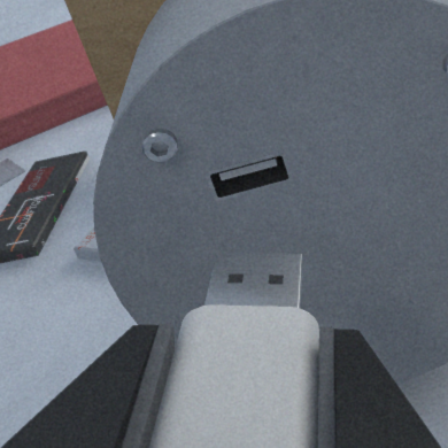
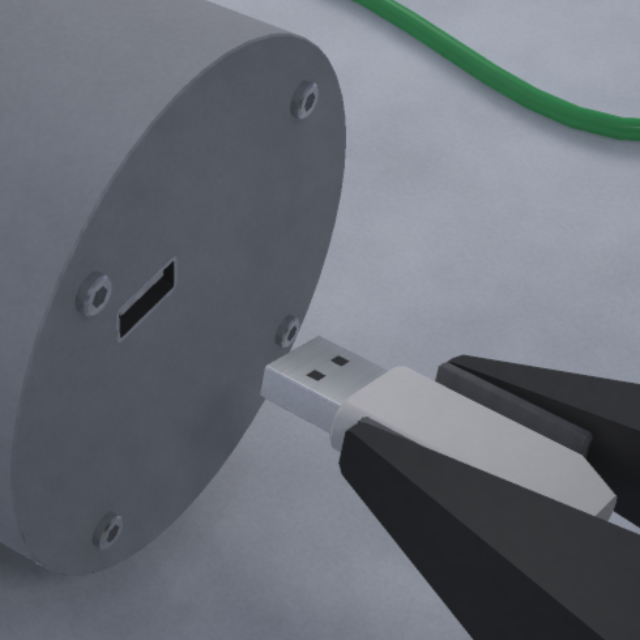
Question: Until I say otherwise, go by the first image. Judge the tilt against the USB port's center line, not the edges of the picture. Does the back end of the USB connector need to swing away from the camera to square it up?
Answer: Yes

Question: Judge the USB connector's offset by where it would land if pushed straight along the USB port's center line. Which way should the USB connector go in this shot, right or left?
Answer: It should go left.

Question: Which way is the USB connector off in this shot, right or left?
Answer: It's off to the right.

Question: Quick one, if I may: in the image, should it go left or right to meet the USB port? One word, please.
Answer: left

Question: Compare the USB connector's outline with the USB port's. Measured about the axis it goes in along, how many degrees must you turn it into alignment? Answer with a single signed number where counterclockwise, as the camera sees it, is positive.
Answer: +15 degrees

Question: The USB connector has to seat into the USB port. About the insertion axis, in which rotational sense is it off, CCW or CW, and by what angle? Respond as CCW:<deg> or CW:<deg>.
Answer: CW:15

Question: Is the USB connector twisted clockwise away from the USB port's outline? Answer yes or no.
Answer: Yes

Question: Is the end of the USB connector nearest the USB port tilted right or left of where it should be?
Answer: right
